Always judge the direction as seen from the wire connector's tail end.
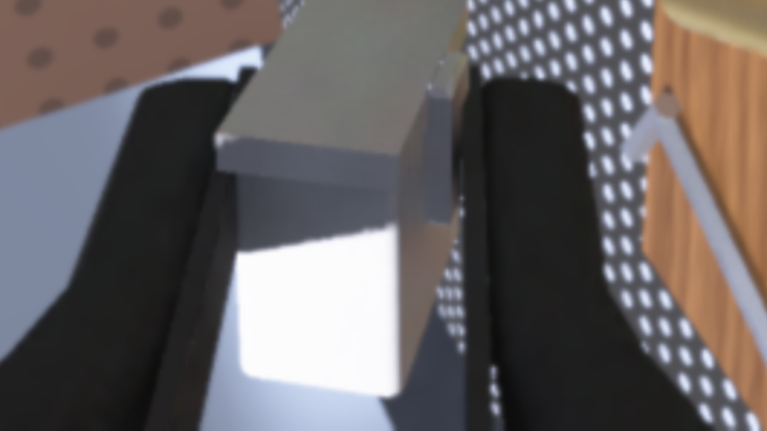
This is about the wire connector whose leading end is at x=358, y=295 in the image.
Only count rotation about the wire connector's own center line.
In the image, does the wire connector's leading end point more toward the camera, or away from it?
away
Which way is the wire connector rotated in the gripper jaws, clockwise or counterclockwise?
clockwise
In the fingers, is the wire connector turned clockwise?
yes
